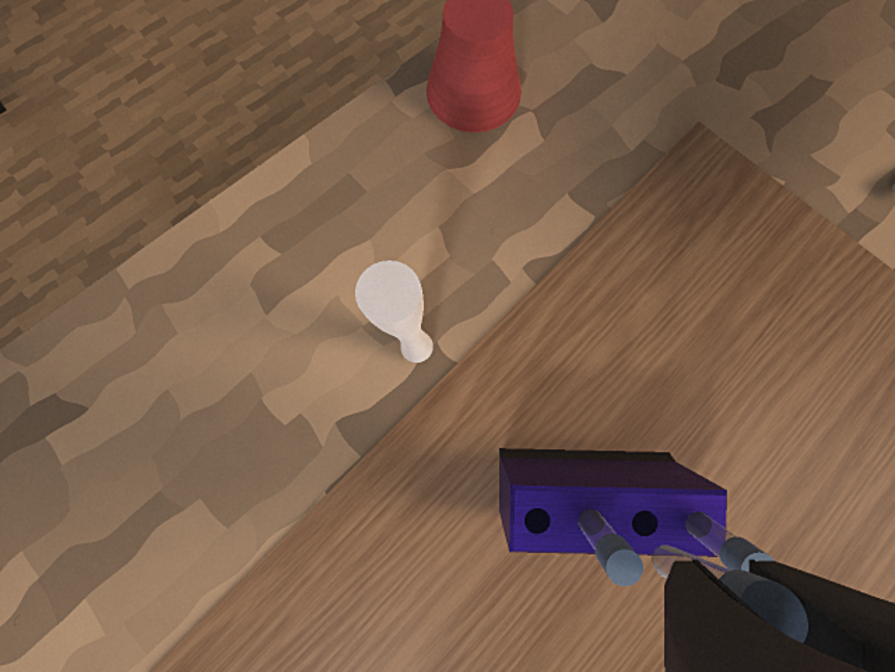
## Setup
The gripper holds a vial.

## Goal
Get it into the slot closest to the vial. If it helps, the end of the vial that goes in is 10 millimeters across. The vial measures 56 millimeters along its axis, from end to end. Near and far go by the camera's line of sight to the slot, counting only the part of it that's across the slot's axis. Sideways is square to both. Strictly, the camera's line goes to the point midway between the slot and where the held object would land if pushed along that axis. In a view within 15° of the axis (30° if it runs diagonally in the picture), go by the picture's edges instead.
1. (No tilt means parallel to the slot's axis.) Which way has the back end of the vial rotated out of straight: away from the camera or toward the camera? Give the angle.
Toward the camera, 20°

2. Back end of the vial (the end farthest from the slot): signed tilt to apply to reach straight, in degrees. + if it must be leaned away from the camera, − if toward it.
20°

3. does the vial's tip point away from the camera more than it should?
yes

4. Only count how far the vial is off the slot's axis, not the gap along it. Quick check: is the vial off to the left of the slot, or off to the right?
It's off to the left.

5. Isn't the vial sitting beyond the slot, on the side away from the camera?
No

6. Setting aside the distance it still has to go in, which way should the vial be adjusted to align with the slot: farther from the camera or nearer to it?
Farther

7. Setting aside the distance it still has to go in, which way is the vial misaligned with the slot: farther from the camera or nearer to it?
Nearer
